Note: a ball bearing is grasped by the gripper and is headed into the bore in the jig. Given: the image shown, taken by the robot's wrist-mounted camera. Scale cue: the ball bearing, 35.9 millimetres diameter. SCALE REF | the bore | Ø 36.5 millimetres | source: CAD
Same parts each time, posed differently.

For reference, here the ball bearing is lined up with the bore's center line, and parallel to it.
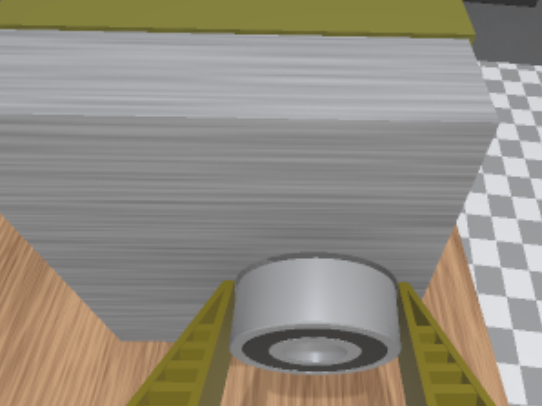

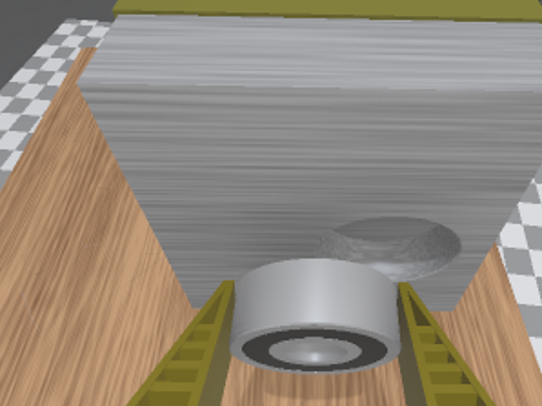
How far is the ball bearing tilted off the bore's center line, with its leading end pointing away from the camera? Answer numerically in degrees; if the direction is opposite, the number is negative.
0.0
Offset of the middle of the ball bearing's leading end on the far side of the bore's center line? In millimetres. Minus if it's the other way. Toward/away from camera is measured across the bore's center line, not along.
-5
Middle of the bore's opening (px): (387, 253)
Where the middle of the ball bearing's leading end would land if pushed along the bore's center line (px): (317, 245)

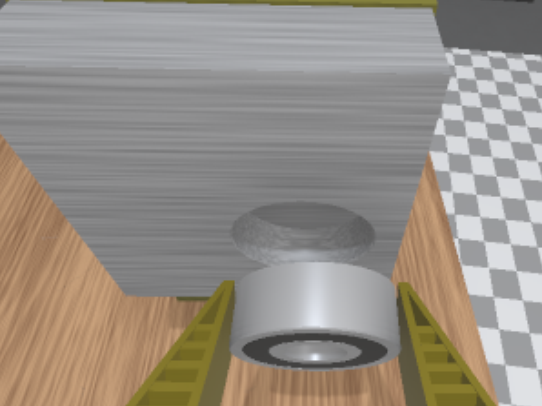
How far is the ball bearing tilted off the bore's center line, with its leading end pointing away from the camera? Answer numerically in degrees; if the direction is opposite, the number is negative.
-2.1
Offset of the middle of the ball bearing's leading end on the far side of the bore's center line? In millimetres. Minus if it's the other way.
-3
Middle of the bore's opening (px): (303, 239)
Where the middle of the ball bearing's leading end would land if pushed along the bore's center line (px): (317, 234)

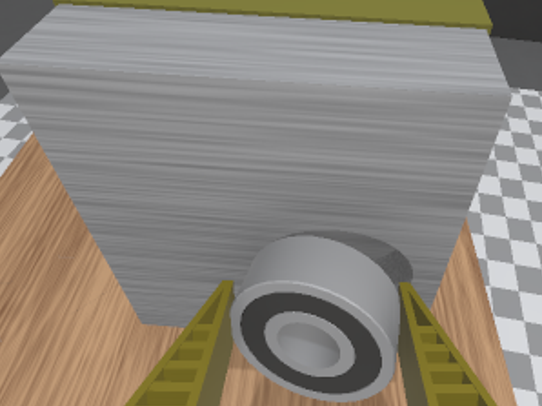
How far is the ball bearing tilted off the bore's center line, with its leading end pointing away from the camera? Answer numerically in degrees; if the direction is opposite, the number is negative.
13.4
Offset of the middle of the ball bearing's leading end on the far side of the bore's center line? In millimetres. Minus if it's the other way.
0
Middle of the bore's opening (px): (334, 273)
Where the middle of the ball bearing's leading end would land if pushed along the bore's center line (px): (324, 272)

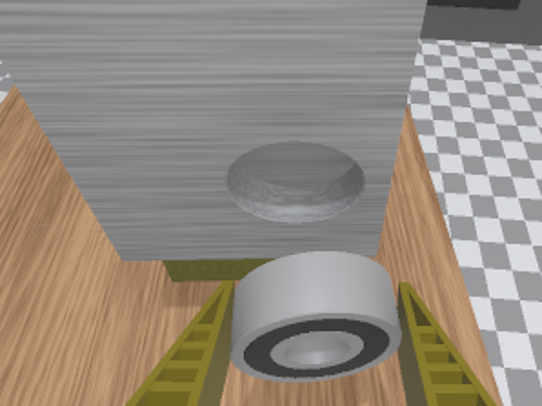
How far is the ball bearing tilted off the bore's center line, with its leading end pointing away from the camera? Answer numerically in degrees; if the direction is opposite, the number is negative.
3.2
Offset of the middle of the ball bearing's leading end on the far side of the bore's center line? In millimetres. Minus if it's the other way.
5
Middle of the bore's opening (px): (295, 186)
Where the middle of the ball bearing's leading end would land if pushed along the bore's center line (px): (313, 195)
